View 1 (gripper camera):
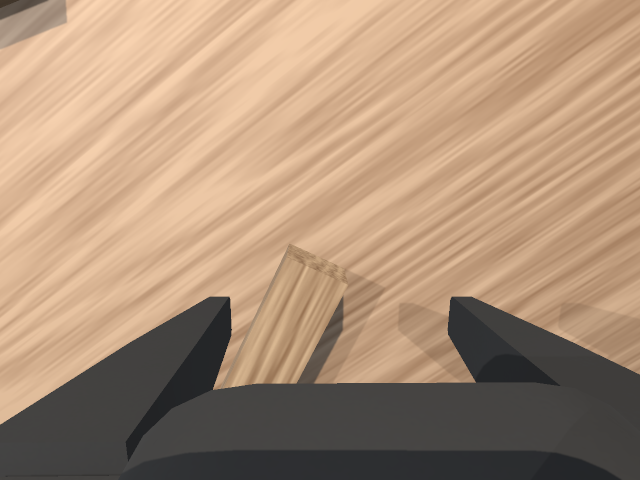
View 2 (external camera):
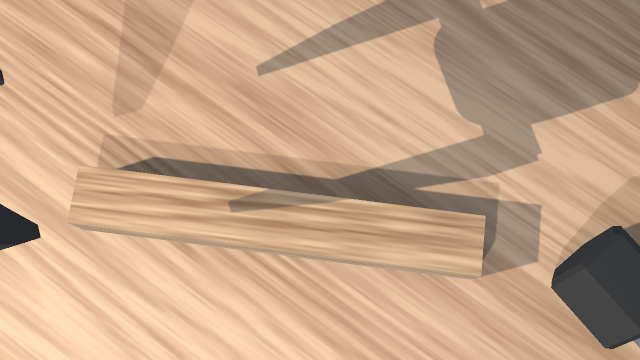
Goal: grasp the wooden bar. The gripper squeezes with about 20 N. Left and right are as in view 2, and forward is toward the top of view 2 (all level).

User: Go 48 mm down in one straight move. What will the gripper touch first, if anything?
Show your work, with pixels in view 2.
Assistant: Path of the gripper's tip: (7, 157) to (47, 179)
Height above the table: 93 mm to 45 mm
Nothing is in the way.
Answer: Nothing
